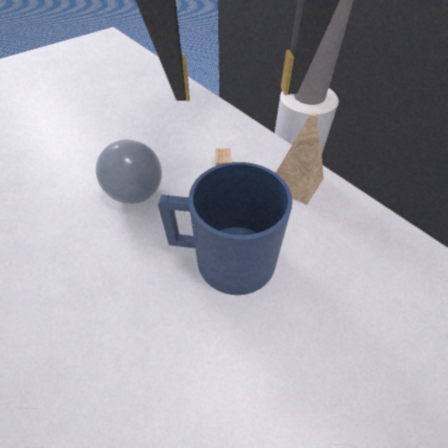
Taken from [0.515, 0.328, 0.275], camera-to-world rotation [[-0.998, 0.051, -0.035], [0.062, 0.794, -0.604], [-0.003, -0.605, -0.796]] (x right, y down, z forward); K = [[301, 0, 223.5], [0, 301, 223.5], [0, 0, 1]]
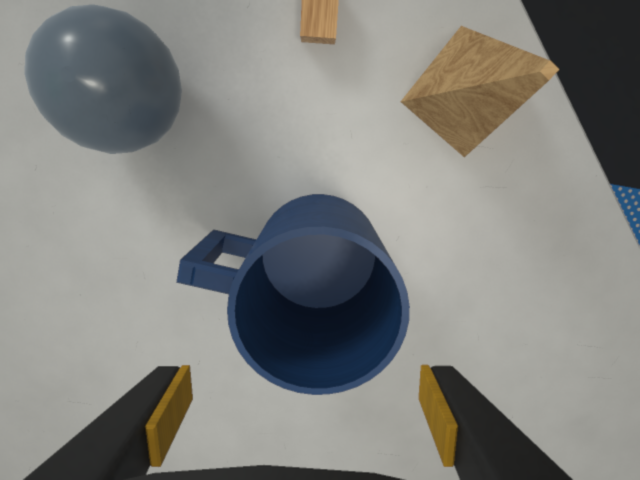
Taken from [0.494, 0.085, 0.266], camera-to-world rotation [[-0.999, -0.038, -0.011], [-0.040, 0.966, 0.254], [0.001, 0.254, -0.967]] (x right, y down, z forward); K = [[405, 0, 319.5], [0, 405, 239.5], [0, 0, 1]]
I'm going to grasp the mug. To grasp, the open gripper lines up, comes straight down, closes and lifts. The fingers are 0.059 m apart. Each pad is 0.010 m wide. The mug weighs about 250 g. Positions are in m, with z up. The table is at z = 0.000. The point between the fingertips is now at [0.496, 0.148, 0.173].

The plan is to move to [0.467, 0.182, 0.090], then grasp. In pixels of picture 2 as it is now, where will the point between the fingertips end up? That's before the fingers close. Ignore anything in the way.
[368, 342]

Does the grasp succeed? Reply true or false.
true

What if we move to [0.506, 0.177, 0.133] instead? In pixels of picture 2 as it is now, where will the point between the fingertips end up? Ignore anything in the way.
[279, 384]

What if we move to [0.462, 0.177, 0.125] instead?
[392, 375]

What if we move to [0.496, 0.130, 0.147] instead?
[310, 281]

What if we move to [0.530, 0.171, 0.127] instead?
[218, 360]
